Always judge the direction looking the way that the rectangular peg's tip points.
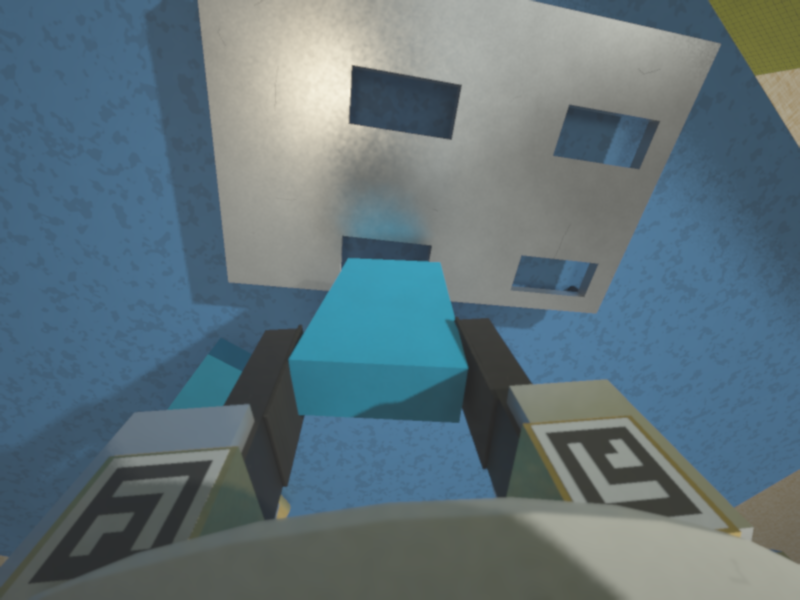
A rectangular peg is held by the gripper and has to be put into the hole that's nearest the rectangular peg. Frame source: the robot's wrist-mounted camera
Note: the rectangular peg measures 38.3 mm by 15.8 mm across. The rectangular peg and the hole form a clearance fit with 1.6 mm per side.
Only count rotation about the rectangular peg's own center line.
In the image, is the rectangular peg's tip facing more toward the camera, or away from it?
away
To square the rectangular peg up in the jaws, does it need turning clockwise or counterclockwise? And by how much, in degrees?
counterclockwise, 3 deg
